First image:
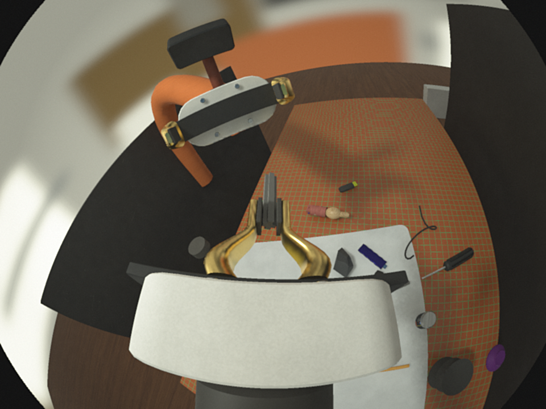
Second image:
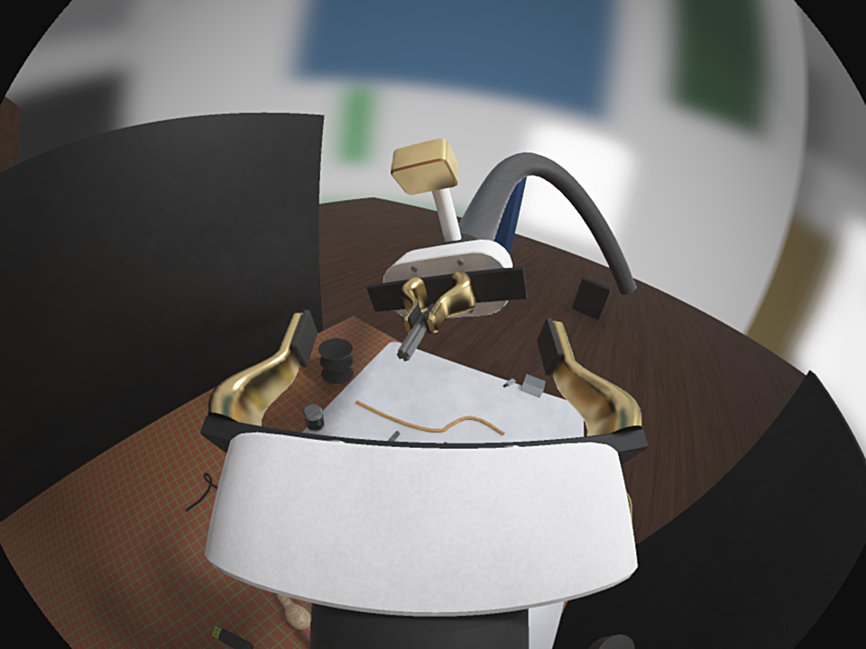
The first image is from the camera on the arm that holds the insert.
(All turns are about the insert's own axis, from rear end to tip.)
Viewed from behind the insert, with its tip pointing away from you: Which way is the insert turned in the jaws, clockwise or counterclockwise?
clockwise

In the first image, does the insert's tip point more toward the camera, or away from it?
away
